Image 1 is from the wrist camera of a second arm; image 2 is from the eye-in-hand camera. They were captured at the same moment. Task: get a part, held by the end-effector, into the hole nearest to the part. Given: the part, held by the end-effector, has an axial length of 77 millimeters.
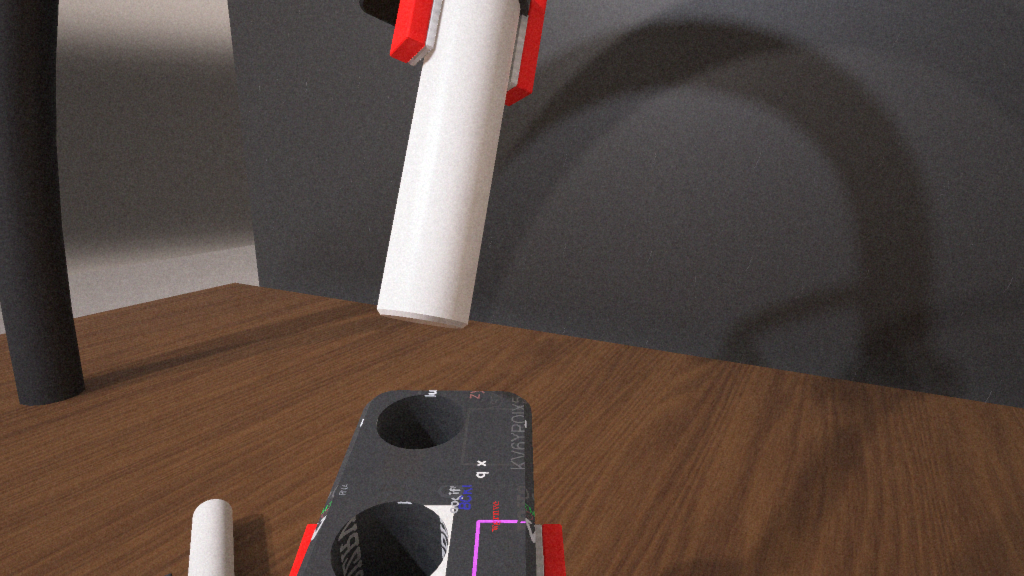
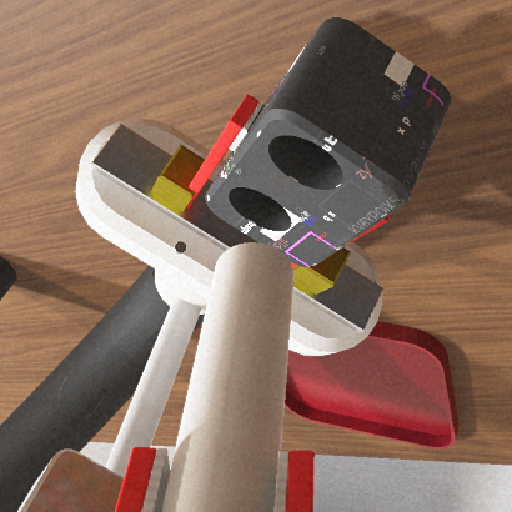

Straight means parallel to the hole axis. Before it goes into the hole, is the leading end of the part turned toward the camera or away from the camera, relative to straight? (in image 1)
toward

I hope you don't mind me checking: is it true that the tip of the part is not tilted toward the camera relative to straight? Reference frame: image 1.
No

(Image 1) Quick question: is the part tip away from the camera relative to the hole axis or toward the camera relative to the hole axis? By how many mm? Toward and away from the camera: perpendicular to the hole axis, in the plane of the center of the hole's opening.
toward, 6 mm

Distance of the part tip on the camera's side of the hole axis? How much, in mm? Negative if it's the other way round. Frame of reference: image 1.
6
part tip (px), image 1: (421, 321)
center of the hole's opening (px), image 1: (421, 420)
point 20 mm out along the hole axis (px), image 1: (415, 346)
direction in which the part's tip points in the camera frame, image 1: [-0.16, 0.98, -0.13]
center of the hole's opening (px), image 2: (305, 163)
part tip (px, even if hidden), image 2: (254, 271)
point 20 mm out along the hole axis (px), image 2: (270, 226)
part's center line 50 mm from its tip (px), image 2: (229, 448)
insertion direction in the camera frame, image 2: [0.40, -0.74, 0.54]
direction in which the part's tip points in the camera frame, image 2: [0.01, -0.50, 0.87]
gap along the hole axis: 29 mm
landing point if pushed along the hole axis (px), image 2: (306, 178)
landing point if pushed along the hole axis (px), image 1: (429, 436)

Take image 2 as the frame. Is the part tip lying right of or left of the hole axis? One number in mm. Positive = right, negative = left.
2
